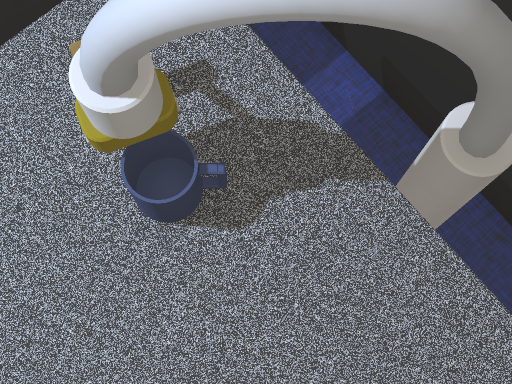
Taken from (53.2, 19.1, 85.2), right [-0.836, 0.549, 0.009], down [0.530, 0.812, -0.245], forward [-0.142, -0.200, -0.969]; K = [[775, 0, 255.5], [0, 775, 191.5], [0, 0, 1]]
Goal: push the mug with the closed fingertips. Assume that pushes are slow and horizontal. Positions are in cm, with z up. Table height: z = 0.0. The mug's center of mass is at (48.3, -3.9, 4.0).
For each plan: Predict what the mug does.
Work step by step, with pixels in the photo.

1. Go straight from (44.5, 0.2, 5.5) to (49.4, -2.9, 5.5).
Center of mass: (170, 179)
Path: (219, 187) to (164, 189)
Looking along the push, its line passes 1.5 cm left of the center of mass.
Pushing on the left turns it clockwise.
Answer: It slides, and turns clockwise by about 25° (seen from above).
